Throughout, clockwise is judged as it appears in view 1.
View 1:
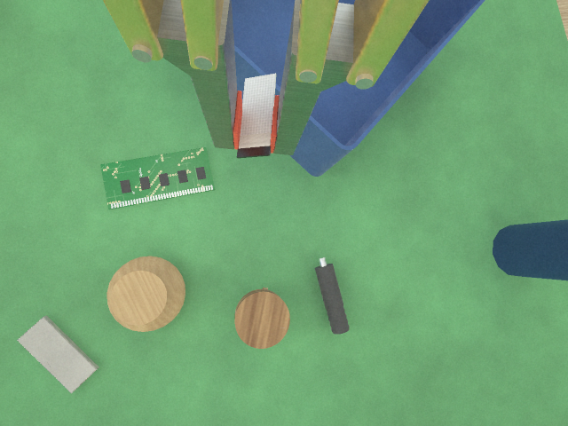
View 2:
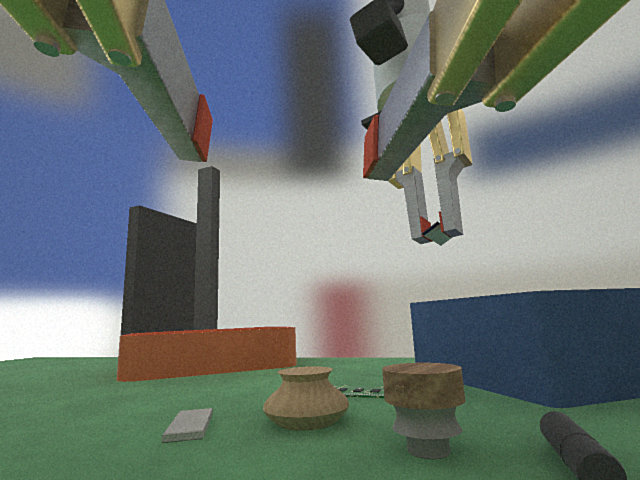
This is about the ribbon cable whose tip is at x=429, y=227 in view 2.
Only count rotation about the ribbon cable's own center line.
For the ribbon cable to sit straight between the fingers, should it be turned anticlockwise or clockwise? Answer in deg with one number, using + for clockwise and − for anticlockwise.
25
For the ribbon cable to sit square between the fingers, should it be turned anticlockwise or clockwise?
Clockwise
